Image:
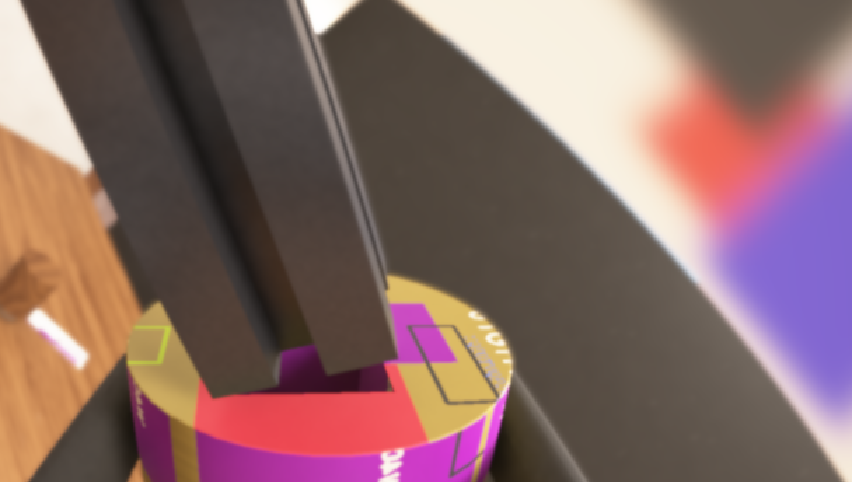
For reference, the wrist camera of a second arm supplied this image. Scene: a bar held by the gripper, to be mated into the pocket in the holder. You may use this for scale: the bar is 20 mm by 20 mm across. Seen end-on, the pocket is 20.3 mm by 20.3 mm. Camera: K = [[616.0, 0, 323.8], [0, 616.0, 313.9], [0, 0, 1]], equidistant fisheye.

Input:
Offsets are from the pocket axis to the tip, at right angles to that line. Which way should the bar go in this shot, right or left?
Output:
It should go left.
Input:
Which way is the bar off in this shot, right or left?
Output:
It's off to the right.
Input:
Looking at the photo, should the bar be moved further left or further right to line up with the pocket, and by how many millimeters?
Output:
Further left, 0.6 mm
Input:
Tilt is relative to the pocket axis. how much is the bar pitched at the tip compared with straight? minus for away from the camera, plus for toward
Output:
-9.2°
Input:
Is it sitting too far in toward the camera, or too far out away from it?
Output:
Too far in toward the camera
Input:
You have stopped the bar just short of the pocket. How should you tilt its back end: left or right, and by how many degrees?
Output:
Right, 19.6°
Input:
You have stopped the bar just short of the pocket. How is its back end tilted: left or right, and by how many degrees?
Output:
Left, 19.6°
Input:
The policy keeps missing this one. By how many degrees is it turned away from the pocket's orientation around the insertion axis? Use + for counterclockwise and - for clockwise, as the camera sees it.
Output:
-8.1°
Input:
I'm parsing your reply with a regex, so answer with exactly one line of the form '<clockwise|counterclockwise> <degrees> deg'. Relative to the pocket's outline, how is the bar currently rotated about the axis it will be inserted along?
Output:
clockwise 8.1 deg
